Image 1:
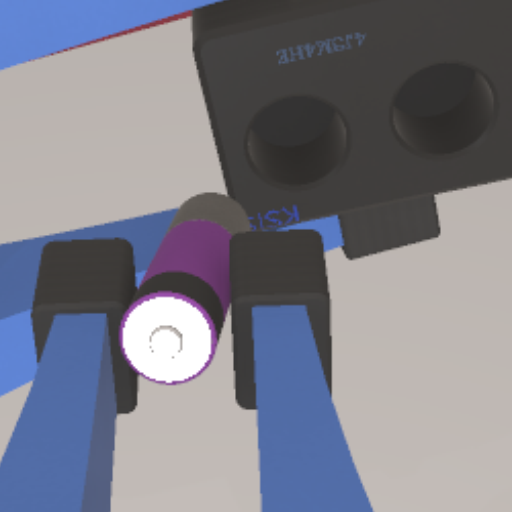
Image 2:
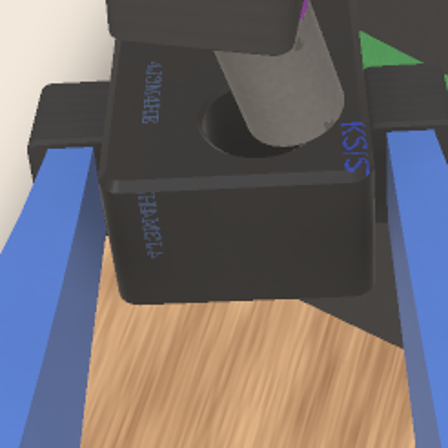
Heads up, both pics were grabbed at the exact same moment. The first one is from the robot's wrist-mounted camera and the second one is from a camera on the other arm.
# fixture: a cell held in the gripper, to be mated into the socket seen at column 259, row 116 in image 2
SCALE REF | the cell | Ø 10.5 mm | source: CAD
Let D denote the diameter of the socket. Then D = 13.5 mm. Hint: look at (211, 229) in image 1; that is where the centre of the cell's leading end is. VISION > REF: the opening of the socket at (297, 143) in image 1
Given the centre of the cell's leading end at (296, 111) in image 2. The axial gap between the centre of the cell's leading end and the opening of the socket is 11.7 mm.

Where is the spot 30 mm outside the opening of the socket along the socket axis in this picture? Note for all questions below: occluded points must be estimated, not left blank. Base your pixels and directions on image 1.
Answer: (317, 246)
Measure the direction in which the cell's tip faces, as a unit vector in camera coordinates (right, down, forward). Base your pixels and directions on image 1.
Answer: [0.20, -0.28, 0.94]
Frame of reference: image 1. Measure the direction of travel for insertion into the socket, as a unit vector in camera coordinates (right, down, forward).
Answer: [0.05, -0.47, 0.88]
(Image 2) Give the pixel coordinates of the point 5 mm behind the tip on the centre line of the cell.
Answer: (282, 77)
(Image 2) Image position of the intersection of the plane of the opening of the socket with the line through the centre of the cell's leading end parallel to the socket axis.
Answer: (300, 192)
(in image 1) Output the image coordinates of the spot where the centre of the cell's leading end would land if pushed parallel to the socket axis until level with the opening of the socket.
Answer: (209, 191)
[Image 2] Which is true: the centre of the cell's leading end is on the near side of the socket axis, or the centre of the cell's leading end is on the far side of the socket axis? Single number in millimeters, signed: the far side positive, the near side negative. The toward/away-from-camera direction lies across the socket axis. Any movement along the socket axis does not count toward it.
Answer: -13.5
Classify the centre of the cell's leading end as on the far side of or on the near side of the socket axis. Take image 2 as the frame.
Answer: Near side
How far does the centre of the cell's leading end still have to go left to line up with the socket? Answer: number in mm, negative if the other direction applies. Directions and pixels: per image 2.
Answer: 4.0
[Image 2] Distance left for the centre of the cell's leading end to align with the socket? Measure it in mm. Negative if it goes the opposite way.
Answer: 4.0
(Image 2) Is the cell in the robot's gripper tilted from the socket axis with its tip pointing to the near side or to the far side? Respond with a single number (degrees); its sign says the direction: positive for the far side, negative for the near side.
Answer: 5
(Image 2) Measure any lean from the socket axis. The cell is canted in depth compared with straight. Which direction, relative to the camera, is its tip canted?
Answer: Away from the camera
